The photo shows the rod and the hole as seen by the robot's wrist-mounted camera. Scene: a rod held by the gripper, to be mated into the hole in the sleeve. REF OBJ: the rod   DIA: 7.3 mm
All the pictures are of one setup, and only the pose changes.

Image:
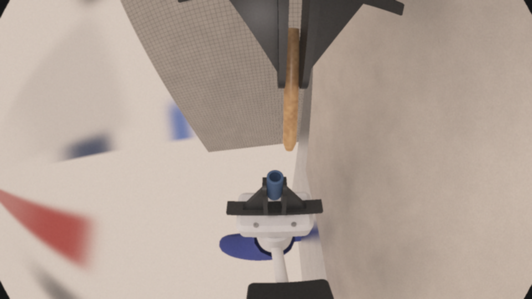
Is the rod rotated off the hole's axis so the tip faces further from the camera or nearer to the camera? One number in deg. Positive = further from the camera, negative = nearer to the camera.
-21
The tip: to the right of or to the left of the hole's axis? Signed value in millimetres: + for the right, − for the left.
7.1
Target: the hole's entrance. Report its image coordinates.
(275, 176)

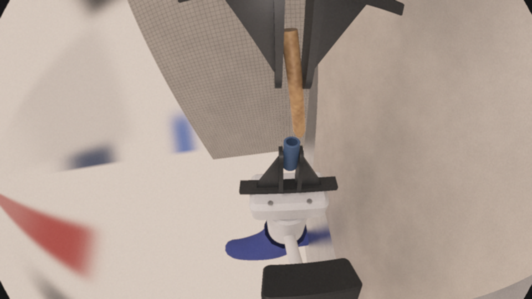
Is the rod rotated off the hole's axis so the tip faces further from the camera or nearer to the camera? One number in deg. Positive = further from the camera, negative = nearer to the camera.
6
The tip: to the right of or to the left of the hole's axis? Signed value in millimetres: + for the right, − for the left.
4.5
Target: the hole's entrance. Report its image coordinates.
(292, 141)

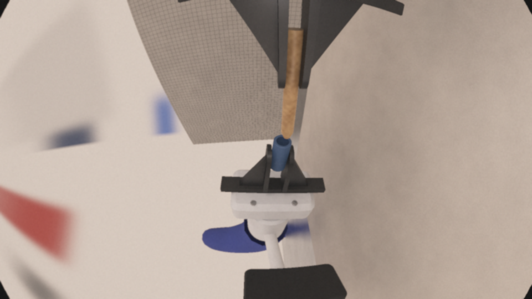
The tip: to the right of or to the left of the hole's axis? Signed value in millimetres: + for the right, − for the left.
1.7
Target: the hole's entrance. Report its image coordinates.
(282, 140)
